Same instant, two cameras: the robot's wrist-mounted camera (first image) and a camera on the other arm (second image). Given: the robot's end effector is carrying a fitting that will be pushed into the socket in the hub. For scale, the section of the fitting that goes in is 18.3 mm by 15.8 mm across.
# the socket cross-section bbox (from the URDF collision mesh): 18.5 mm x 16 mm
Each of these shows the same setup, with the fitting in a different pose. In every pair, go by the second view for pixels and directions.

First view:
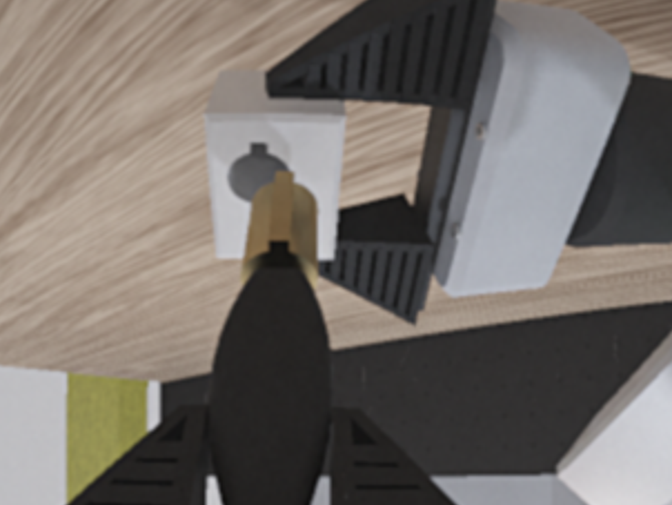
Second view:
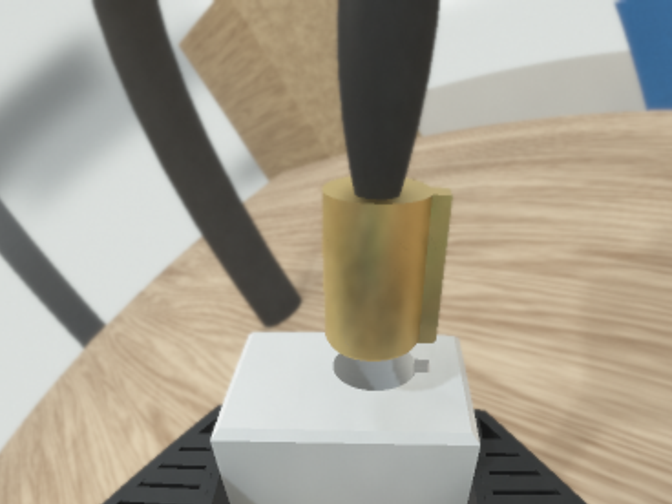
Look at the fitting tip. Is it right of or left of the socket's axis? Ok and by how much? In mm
0 mm

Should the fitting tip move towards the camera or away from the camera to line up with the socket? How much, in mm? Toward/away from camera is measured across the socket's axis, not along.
7 mm away
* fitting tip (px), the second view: (372, 335)

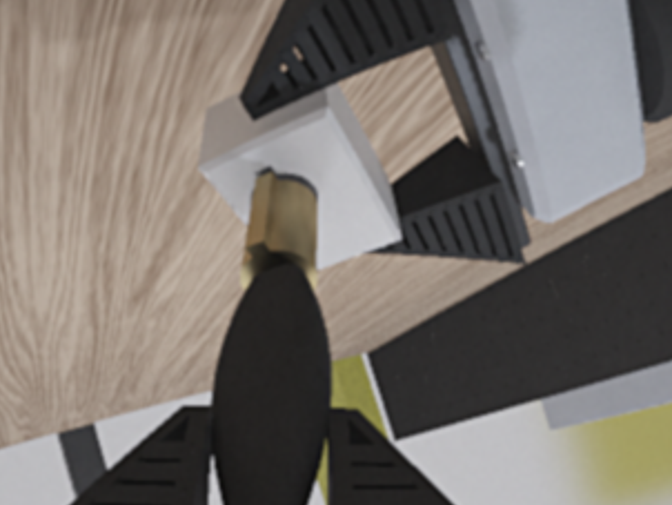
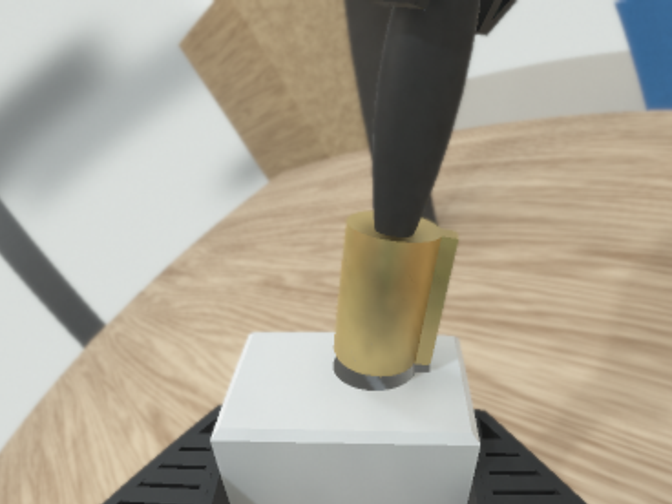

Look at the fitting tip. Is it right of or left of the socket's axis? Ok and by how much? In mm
0 mm

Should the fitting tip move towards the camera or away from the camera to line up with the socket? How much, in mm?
0 mm
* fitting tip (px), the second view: (375, 353)

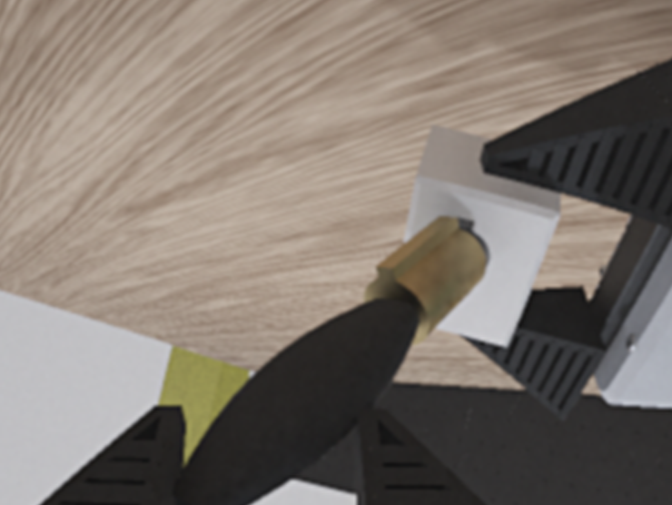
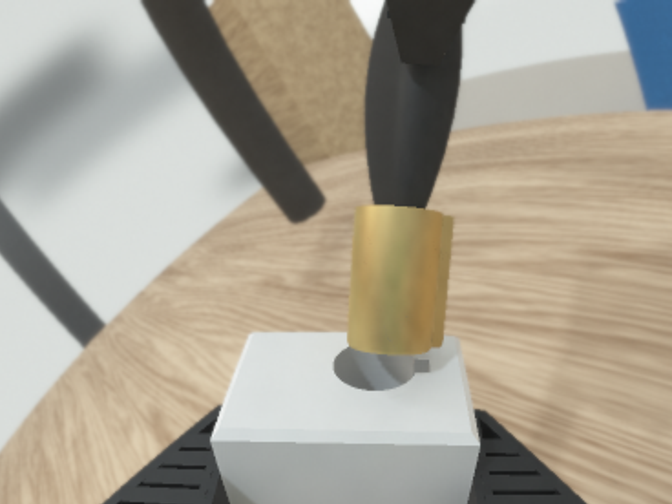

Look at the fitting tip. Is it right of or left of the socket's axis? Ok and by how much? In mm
3 mm right
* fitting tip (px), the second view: (389, 346)

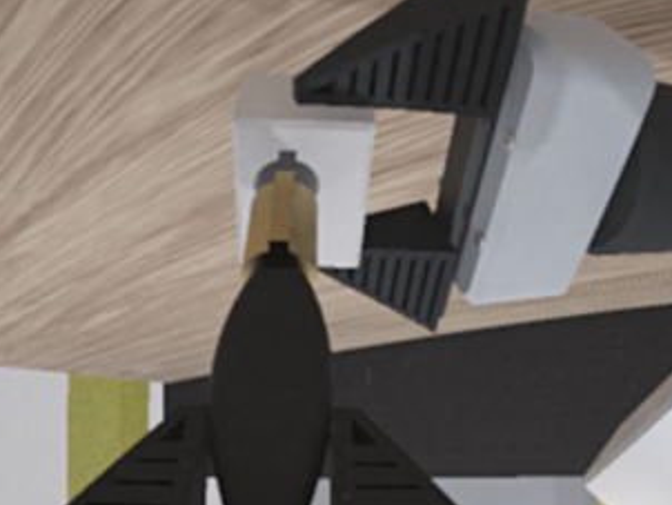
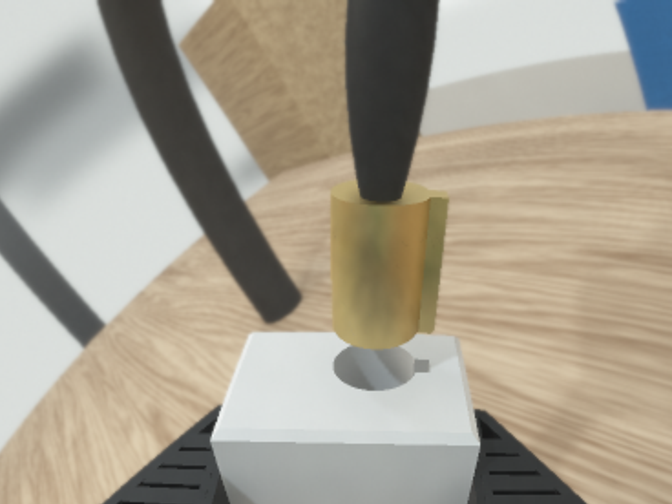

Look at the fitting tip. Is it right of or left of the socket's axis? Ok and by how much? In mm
0 mm

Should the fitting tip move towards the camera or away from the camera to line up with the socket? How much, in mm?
0 mm
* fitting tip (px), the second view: (375, 326)

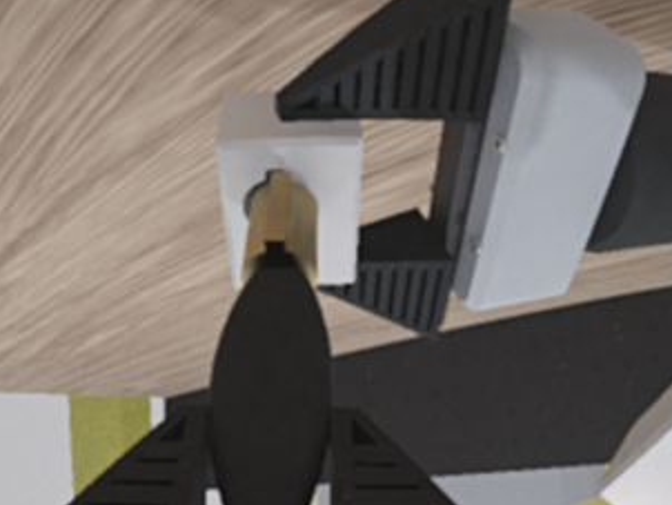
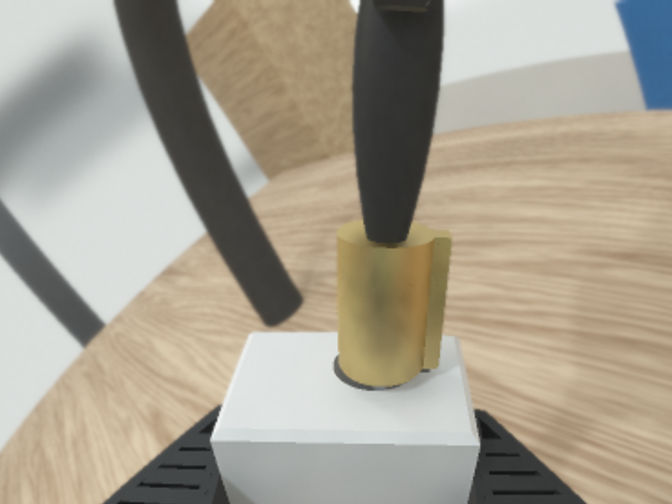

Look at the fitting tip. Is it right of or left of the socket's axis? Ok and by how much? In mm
1 mm right

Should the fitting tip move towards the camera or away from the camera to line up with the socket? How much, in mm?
2 mm away
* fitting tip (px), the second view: (381, 363)
